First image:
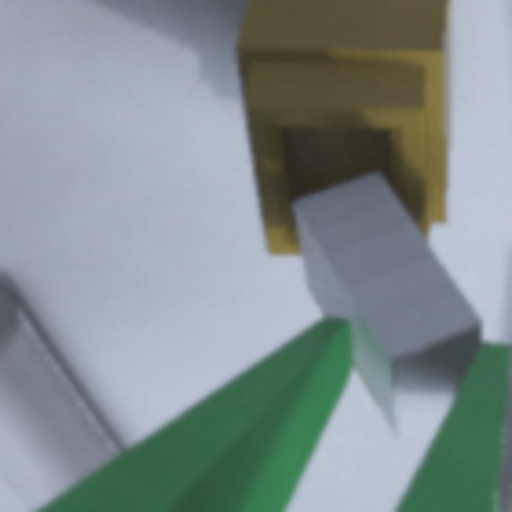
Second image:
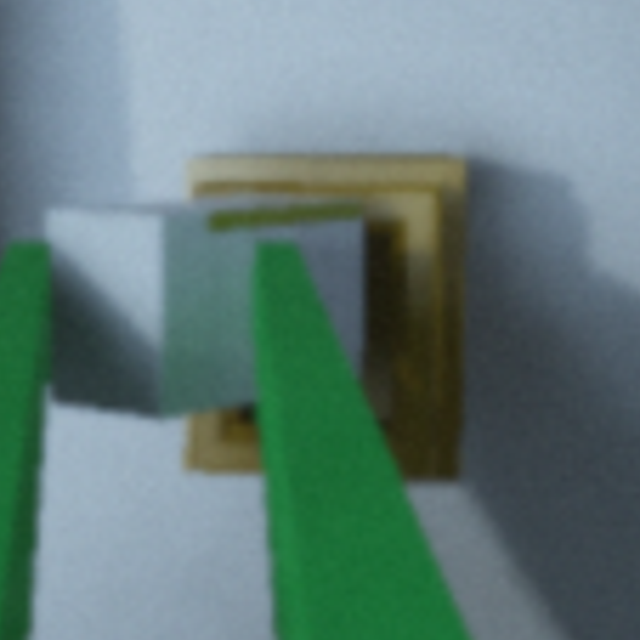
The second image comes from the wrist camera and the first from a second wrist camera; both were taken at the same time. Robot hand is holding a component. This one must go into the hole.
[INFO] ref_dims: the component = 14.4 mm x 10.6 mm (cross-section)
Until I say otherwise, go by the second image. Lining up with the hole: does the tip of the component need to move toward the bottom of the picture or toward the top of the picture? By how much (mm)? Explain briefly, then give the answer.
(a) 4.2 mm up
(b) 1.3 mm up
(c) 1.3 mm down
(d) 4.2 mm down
Leading end at (308, 284), hole at (312, 332)
Gap along the axis ≈ 2.6 mm
Pushed straight in, it lands at (311, 281)
Its miss has a component of 50.2 px toward the top of the picture
Scale that way ≈ 11.93 px/mm
Offset = 50.2 / 11.93 = 4.2 mm
So: d
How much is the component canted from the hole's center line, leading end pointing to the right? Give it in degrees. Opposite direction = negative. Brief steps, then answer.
Leading end at (308, 284)
20 mm back along its center line: (154, 306)
If it were straight, that would be at (281, 312)
The difference has a component of 132.4 px to the left
At about 13.69 px/mm, that's 132.4 / 13.69 = 9.7 mm
Its back end leans asin(9.7 / 20) = 29° that way, so its leading end points to the right
So: 29
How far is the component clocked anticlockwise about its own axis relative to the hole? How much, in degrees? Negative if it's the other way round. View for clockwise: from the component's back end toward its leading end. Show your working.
Across its leading end, its midline runs from (308, 371) to (309, 197)
Matched to the hole, that would run from (307, 371) to (309, 197)
So it's rolled about 0°
So: 0
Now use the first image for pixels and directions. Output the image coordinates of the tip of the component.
(340, 229)
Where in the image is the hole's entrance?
(339, 188)
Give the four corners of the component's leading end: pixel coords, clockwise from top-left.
(292, 200), (377, 170), (385, 255), (306, 285)
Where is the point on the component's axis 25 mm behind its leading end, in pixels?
(437, 379)
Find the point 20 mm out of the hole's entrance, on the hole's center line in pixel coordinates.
(322, 319)
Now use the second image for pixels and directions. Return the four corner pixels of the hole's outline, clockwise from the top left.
(236, 231), (391, 234), (388, 433), (234, 427)
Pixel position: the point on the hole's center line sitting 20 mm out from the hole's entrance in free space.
(286, 366)
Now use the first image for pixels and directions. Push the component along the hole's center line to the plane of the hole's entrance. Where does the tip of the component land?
(342, 214)
